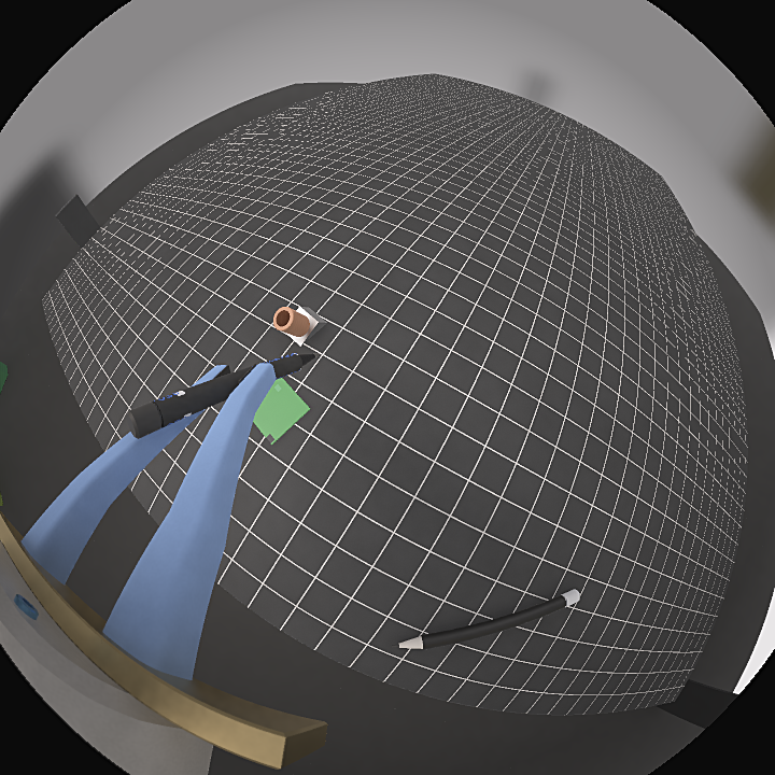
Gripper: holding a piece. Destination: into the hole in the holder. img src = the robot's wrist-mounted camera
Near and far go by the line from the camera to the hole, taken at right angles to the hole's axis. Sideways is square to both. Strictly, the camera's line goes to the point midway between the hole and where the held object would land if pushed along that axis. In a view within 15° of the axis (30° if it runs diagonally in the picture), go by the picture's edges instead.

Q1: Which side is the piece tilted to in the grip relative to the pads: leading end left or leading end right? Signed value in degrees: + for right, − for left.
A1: +19

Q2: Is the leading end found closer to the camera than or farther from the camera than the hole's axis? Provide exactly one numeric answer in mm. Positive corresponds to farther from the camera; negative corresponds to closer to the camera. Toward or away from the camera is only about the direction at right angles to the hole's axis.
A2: -43.0

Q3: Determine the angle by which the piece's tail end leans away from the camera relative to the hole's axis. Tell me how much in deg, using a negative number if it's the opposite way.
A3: +2

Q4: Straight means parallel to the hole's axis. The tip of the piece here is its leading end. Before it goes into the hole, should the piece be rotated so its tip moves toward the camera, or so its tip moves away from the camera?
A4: It should be rotated so its tip moves away from the camera.

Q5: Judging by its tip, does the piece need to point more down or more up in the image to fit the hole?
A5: down

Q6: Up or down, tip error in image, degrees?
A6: Up 21°
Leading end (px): (318, 354)
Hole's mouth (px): (282, 318)
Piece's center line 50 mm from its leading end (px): (257, 375)
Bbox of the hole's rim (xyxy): [276, 310, 289, 326]
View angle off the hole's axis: 38°
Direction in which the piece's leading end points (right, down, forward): [0.38, -0.28, 0.88]
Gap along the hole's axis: 9.4 mm
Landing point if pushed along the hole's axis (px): (325, 356)
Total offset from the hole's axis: 45.0 mm
